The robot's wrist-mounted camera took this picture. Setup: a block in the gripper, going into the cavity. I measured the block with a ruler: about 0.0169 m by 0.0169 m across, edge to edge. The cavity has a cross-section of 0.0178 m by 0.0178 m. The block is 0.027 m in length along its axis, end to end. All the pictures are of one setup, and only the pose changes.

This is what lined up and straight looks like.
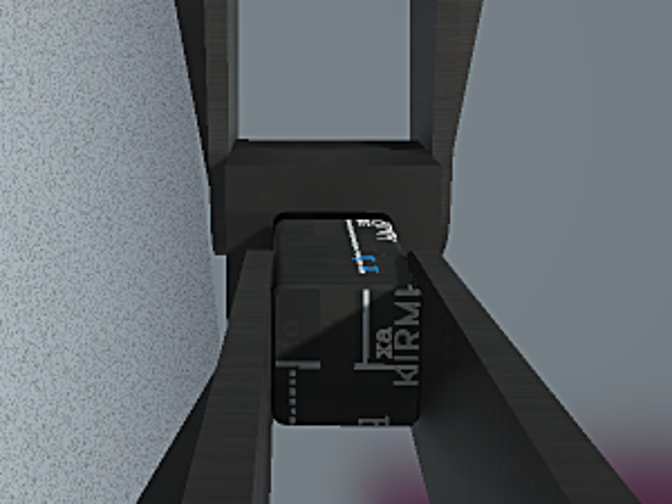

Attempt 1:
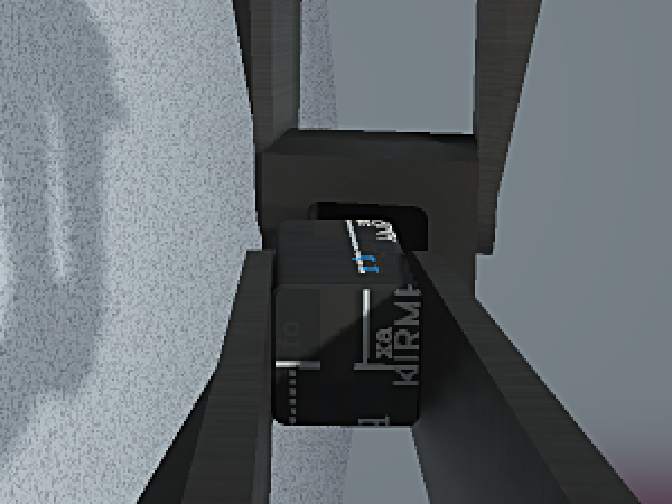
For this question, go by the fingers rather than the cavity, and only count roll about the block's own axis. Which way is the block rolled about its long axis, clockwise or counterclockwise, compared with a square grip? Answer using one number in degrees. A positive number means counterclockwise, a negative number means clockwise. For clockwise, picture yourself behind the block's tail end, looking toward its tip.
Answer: 0
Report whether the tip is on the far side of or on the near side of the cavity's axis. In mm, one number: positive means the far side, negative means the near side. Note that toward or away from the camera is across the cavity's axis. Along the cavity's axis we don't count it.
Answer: 2
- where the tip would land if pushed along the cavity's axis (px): (336, 266)
